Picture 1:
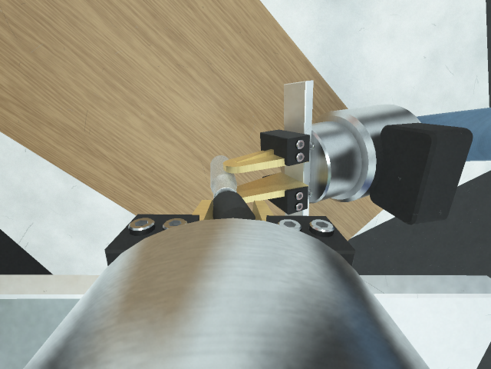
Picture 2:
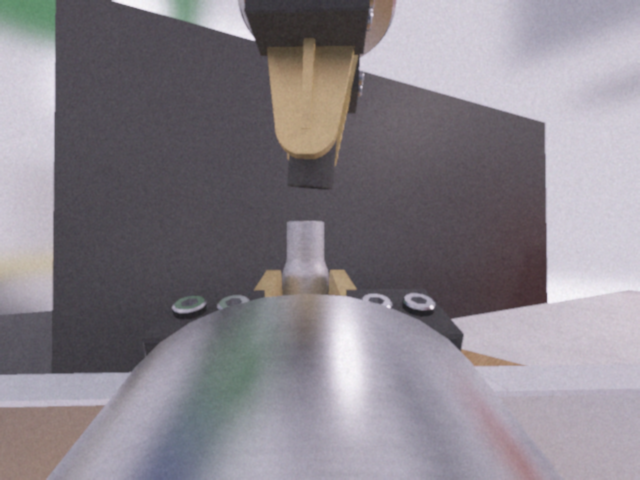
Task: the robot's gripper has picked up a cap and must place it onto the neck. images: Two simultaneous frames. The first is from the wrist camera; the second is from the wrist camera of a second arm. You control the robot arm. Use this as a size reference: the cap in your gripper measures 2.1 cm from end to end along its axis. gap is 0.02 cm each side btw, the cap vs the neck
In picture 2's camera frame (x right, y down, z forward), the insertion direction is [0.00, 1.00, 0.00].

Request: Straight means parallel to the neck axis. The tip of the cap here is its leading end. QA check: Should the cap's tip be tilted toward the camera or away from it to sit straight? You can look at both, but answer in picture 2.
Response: The tip should be tilted 7° toward the camera.
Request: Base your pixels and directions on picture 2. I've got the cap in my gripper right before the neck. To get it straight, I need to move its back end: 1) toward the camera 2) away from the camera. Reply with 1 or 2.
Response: 2
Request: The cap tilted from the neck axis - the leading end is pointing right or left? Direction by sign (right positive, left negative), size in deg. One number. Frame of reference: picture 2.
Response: -4
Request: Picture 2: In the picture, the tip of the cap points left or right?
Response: left
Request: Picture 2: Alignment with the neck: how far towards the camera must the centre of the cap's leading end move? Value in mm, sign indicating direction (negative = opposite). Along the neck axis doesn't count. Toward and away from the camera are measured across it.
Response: -0.1
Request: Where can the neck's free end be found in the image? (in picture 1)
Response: (226, 198)
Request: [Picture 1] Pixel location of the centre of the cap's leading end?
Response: (227, 206)
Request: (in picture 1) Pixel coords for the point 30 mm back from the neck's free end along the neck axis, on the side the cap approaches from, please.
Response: (231, 229)
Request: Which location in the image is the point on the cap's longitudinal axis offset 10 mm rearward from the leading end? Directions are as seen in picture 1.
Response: (231, 215)
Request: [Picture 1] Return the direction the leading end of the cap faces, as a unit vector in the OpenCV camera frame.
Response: [-0.24, -0.26, 0.94]
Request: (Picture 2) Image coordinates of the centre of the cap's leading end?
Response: (310, 187)
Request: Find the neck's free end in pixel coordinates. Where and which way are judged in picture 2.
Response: (305, 222)
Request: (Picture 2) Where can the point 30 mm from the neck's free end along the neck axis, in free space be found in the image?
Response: (305, 138)
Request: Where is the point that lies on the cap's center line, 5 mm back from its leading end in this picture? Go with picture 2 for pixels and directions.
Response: (311, 173)
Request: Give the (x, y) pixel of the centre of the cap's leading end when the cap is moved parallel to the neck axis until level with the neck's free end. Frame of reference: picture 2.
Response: (310, 222)
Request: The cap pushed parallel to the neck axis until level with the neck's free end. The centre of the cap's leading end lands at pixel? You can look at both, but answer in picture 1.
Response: (226, 196)
